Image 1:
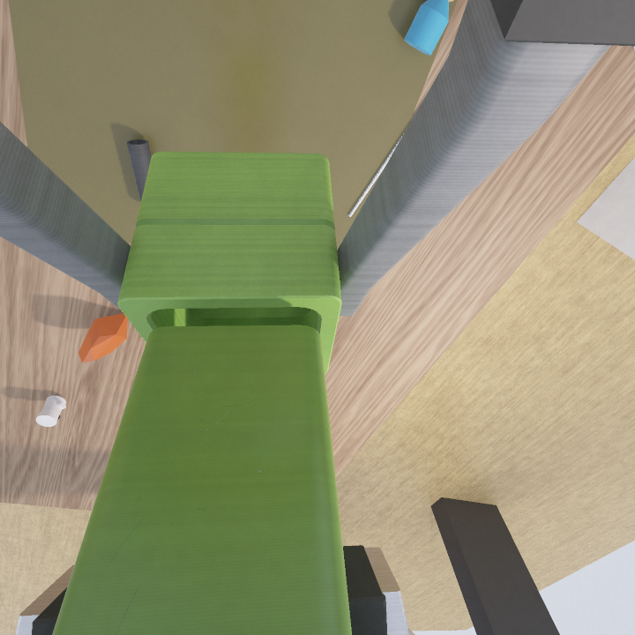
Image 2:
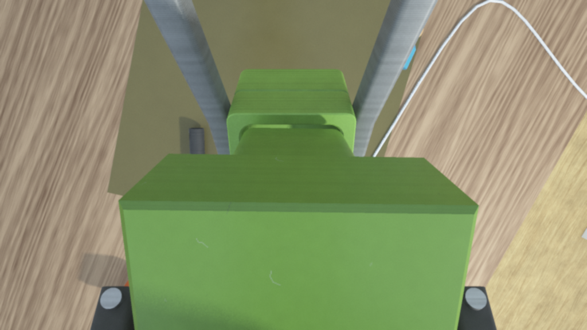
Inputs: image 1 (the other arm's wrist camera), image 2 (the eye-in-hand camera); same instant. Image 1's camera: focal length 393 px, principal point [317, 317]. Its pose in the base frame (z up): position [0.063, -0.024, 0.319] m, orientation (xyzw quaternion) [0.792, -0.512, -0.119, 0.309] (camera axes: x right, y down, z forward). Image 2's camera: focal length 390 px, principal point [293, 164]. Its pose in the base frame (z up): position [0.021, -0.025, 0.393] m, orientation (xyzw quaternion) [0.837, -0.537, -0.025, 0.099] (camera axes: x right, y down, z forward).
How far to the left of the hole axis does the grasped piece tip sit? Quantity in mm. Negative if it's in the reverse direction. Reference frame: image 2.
-0.4
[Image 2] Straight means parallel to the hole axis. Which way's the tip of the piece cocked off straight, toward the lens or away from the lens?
Away
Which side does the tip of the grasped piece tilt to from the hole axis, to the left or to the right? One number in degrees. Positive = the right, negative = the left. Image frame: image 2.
0
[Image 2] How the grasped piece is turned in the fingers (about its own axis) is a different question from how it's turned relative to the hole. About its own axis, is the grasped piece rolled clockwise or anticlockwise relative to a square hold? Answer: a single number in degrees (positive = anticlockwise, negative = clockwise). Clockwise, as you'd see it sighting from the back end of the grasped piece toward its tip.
-1
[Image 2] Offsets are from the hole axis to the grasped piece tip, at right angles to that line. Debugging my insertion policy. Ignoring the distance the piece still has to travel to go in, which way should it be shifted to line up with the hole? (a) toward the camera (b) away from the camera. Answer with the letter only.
b
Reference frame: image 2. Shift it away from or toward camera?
Away
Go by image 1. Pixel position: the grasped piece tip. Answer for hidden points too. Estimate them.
[241, 379]
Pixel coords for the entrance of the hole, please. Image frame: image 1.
[242, 346]
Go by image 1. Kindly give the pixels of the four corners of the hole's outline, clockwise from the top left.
[143, 310], [319, 308], [312, 371], [185, 374]
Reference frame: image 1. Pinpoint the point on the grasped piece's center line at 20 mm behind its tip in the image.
[234, 457]
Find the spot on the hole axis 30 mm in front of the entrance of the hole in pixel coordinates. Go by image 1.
[236, 466]
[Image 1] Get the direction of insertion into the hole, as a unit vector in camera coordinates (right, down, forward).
[-0.05, -0.87, 0.48]
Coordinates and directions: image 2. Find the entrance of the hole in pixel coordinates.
[291, 167]
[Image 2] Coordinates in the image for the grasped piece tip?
[292, 177]
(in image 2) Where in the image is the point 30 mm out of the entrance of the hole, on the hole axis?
[291, 218]
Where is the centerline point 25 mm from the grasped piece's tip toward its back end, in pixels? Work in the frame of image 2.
[293, 204]
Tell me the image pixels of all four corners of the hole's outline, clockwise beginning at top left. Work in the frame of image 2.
[239, 125], [342, 125], [336, 204], [246, 204]
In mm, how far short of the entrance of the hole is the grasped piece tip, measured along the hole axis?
10.2 mm
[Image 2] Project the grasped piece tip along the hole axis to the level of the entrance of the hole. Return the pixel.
[292, 162]
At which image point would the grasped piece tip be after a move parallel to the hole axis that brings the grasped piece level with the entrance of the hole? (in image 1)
[243, 341]
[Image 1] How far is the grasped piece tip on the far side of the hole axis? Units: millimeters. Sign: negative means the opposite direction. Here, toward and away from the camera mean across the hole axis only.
-2.8
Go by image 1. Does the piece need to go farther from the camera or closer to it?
Farther from the camera, by 2.8 mm.
